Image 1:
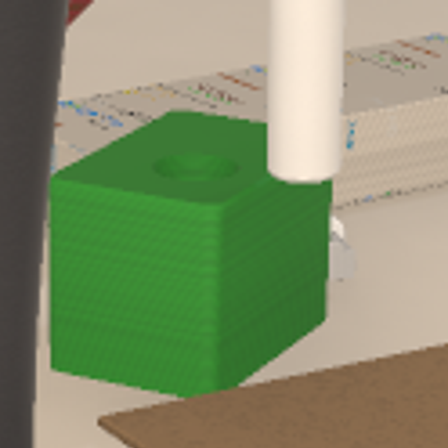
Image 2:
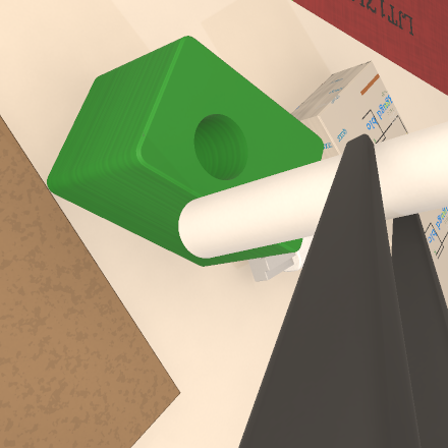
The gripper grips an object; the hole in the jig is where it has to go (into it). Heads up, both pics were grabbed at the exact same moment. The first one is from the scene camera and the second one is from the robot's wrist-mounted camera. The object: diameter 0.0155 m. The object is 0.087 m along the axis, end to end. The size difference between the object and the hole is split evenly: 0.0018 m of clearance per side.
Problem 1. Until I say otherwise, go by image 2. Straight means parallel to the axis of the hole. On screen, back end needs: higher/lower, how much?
Lower, 2°

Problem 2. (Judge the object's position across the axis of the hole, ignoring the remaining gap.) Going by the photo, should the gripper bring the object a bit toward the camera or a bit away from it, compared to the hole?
A bit away from the camera, 15.9 mm.

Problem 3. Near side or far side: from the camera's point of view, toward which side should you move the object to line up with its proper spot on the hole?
Far side

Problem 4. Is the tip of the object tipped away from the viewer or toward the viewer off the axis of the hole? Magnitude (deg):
3° away

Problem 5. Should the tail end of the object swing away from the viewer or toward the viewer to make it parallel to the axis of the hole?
Away

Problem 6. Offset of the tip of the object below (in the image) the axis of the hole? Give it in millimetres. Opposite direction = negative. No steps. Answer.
19.8

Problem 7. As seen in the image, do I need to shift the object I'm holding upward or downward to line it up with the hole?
upward
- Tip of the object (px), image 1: (303, 171)
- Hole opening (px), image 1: (195, 167)
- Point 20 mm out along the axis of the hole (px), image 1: (197, 73)
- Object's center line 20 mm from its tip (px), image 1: (305, 77)
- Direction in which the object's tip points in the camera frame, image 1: [0.01, 0.82, 0.57]
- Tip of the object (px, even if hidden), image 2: (202, 228)
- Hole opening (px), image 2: (222, 146)
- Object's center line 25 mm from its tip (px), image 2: (267, 211)
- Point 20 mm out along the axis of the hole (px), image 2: (272, 131)
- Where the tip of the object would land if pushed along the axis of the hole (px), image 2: (195, 229)
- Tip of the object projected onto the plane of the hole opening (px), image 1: (303, 185)

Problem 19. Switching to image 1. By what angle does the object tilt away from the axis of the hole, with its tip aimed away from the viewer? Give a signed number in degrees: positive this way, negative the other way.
3

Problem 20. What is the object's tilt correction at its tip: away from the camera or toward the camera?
The tip needs 3° toward the camera.
